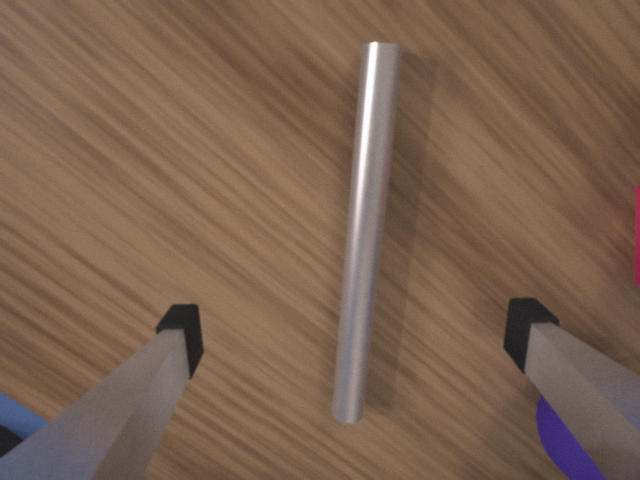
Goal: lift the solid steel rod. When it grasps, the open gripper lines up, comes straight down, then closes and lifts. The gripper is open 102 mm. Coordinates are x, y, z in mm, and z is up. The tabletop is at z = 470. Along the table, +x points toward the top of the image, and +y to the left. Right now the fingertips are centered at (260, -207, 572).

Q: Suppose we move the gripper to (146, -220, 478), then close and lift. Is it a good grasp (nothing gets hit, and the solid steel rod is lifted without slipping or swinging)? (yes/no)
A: no

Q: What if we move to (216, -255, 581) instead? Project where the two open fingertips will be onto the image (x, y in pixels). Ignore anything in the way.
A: (343, 455) and (637, 450)

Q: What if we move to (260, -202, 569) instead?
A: (189, 325) and (488, 320)
